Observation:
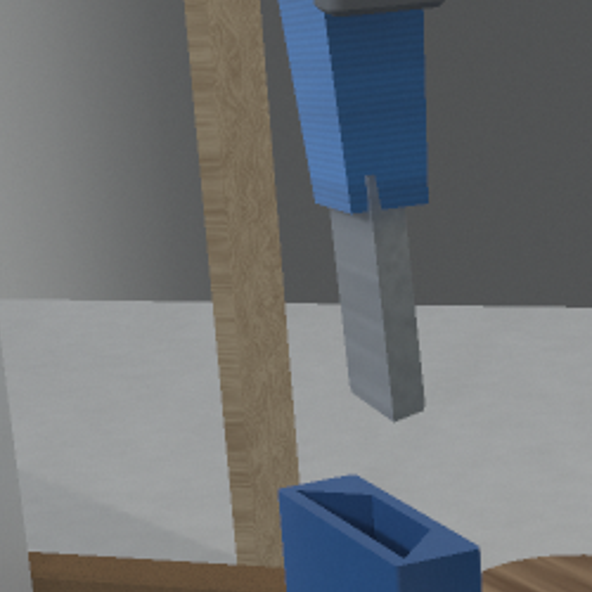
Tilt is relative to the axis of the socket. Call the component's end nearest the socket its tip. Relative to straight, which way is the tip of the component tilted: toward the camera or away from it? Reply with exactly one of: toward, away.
toward

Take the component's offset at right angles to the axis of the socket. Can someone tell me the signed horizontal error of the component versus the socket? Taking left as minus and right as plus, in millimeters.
+2.3 mm

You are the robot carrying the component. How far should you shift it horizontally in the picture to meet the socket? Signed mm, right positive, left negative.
-2.3 mm

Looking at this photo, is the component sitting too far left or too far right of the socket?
It's sitting too far right.

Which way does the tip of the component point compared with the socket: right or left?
Right

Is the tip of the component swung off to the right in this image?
Yes.
